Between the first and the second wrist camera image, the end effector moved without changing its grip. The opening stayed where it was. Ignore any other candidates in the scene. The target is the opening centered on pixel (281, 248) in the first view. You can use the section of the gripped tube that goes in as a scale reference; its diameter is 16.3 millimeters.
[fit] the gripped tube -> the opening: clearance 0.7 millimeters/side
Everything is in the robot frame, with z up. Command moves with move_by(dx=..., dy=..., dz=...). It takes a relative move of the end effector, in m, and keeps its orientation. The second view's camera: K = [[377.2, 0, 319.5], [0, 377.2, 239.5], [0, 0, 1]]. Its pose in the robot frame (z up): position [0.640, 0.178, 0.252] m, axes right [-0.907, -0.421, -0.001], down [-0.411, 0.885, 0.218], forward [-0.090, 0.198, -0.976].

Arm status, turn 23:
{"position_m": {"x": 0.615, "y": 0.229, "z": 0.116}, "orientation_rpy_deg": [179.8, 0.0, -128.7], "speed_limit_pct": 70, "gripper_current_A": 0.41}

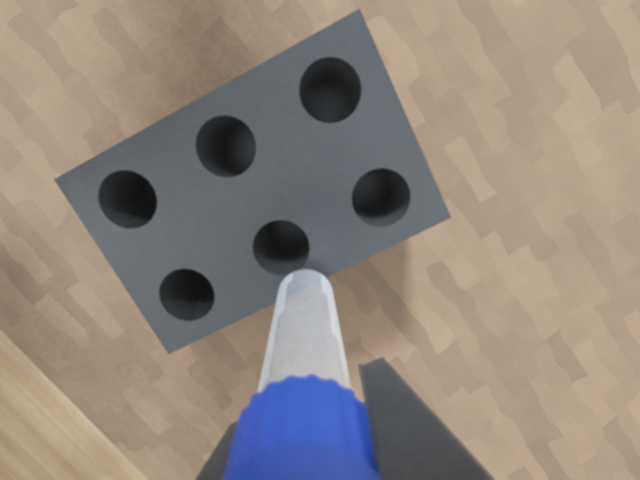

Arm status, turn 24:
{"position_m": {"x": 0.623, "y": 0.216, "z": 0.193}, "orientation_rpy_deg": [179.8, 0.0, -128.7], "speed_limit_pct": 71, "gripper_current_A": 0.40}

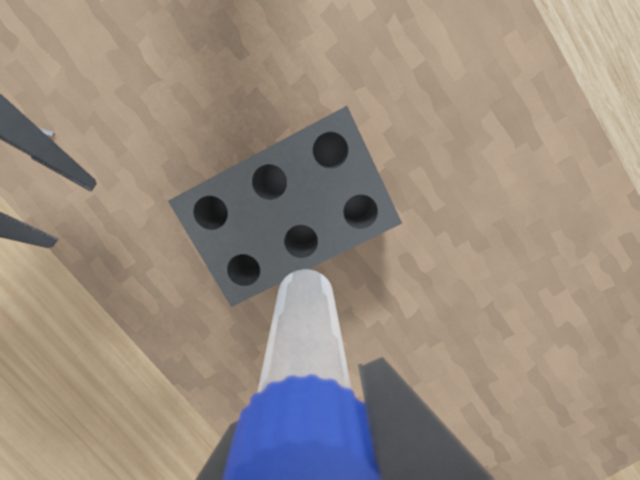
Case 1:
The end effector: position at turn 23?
{"x": 0.615, "y": 0.229, "z": 0.116}

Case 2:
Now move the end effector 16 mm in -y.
move_by(dx=0.000, dy=-0.016, dz=0.000)
